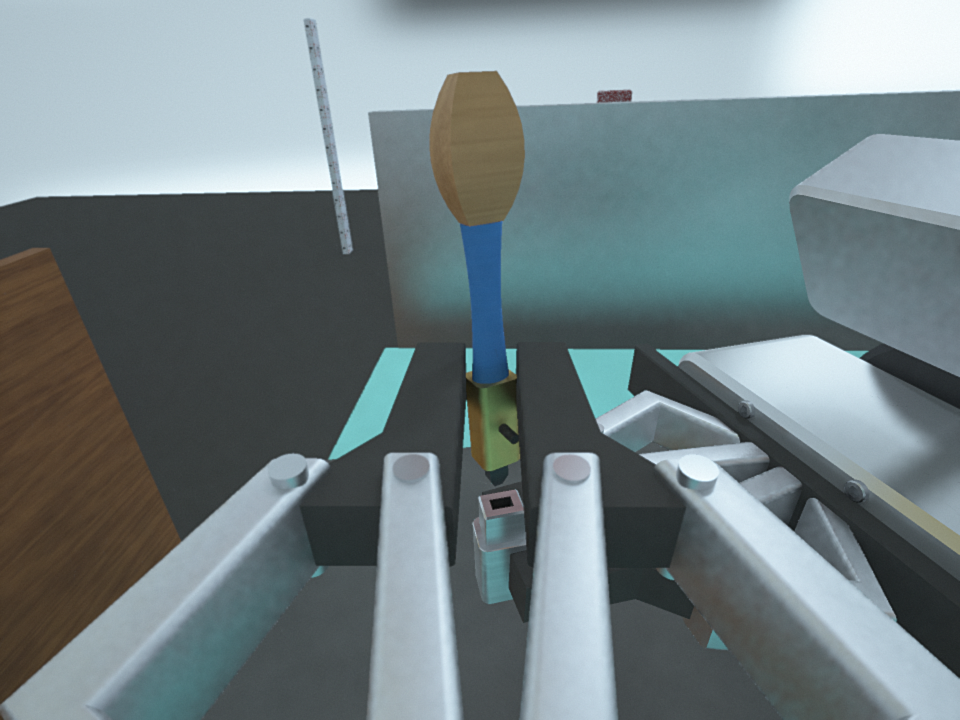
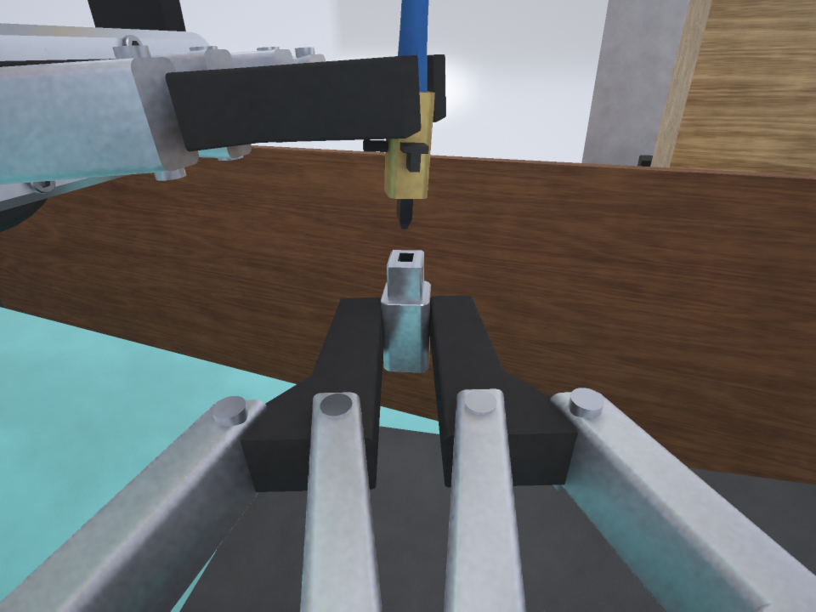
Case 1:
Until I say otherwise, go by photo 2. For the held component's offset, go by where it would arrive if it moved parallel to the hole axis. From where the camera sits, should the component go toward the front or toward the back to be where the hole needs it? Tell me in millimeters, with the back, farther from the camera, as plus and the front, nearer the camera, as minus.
-1.0 mm
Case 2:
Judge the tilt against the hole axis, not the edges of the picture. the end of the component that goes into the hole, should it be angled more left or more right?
right
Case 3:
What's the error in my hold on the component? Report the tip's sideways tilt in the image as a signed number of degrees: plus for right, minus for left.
-4°
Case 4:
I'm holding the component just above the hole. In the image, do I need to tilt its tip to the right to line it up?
Yes
